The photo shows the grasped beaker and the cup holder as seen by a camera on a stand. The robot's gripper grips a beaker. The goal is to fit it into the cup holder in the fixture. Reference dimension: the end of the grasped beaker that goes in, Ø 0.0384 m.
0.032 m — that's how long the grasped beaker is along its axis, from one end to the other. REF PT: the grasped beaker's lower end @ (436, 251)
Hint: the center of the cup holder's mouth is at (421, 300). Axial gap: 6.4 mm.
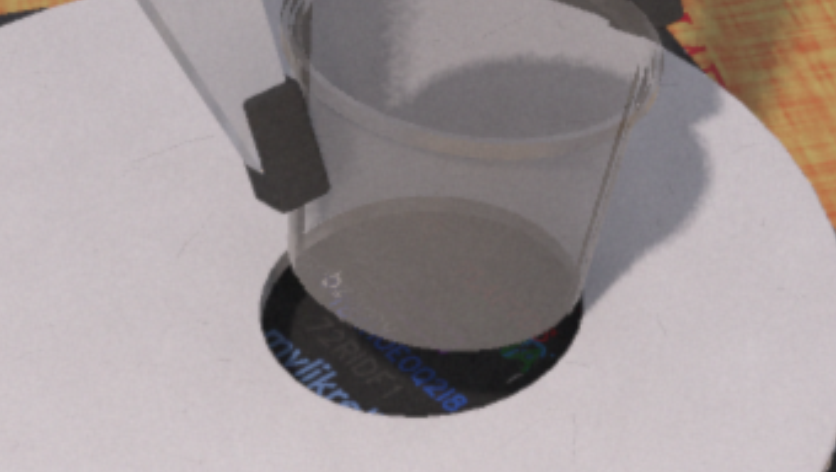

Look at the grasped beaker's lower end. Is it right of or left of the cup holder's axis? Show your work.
Bottom at (436, 251), cup holder at (421, 300)
Gap along the axis ≈ 6.4 mm
Pushed straight in, it lands at (438, 288)
Its miss has a component of 18.1 px right
Scale that way ≈ 7.71 px/mm
Offset = 18.1 / 7.71 = 2.3 mm
=> Right
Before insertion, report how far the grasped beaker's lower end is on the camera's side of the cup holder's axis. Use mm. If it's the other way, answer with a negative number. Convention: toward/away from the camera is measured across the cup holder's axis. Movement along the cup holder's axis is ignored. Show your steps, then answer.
Bottom at (436, 251), cup holder at (421, 300)
Gap along the axis ≈ 6.4 mm
Pushed straight in, it lands at (438, 288)
Its miss has a component of 10.7 px away from the camera
Scale that way ≈ 5.21 px/mm
Offset = 10.7 / 5.21 = 2.1 mm
=> -2.1
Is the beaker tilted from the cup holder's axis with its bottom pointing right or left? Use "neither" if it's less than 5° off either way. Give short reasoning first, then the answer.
Bottom at (436, 251)
30 mm back along its center line: (470, 48)
If it were straight, that would be at (427, 55)
The difference has a component of 43.6 px right
At about 8.59 px/mm, that's 43.6 / 8.59 = 5.1 mm
Its top leans asin(5.1 / 30) = 10° that way, so its bottom points left
=> Left
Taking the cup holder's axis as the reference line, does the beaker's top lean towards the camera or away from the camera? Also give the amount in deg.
3° away
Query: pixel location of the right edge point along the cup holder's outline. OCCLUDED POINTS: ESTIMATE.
(583, 291)
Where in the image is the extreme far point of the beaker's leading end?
(430, 164)
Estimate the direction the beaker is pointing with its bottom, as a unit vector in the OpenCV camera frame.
[-0.11, 0.71, 0.70]
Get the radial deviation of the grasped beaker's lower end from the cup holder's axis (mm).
3.1
